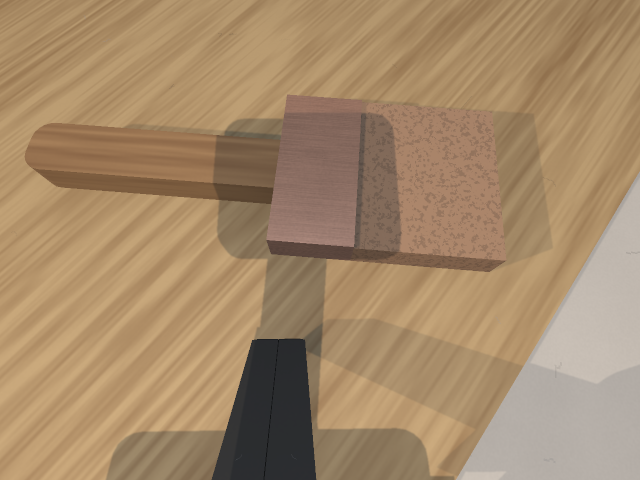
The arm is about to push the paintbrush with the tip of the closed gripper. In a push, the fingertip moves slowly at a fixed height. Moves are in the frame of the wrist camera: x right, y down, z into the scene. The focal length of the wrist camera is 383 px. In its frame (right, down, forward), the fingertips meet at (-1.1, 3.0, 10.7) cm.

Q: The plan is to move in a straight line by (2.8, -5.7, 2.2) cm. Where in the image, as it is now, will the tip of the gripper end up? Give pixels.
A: (370, 157)

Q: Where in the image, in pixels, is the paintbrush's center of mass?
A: (307, 174)

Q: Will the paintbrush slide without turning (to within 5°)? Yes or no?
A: No
